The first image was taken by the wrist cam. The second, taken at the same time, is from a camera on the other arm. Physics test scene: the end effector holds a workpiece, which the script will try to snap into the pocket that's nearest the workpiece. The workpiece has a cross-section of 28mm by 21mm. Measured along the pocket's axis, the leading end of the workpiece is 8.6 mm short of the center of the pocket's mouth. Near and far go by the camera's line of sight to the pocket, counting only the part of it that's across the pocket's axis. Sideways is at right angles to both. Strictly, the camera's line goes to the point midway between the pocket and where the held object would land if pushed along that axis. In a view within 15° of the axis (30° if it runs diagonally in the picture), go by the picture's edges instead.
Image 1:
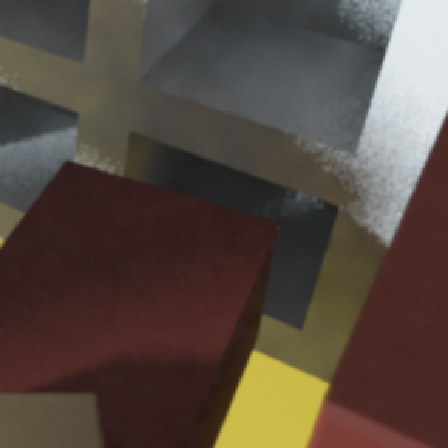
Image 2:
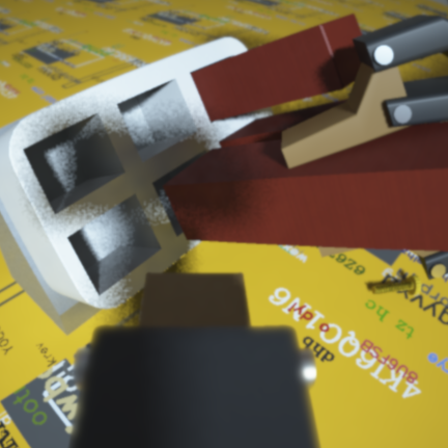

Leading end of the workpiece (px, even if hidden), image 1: (163, 247)
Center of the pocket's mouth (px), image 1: (215, 230)
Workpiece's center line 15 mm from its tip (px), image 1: (120, 324)
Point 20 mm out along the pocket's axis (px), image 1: (155, 318)
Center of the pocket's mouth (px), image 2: (191, 191)
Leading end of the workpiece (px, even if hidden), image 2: (198, 192)
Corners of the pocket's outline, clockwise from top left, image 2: (152, 182), (205, 149), (226, 199), (177, 237)
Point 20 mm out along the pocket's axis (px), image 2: (229, 188)
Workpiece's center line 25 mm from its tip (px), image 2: (255, 190)
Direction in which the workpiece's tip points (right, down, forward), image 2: [-0.72, 0.02, 0.70]
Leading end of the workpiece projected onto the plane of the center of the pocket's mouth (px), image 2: (183, 194)
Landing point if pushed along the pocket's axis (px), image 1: (189, 213)
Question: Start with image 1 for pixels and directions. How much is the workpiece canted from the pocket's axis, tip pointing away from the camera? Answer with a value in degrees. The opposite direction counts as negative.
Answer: -2
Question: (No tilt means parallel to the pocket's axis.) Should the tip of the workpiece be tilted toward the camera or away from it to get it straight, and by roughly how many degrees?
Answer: Away from the camera, 2°
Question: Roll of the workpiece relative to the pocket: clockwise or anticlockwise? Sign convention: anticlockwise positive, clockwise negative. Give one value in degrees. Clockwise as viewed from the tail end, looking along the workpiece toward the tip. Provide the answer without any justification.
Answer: 2
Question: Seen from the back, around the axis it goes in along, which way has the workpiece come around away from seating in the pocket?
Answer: Counterclockwise
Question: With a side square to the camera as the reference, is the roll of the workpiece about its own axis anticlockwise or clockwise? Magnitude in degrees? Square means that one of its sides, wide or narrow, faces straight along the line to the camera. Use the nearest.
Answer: Anticlockwise, 17 degrees
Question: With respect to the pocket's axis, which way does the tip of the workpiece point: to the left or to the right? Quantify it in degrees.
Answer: Left, 5 degrees
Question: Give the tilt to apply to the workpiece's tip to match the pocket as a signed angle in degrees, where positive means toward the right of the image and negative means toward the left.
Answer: +5°
